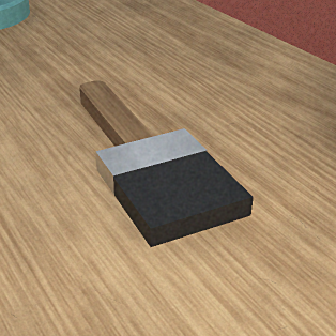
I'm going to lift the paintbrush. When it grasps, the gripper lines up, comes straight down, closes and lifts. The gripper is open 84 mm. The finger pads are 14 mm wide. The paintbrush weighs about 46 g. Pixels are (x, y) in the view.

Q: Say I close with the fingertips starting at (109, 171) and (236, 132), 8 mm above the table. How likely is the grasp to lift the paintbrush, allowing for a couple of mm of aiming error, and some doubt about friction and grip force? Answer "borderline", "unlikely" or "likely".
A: borderline
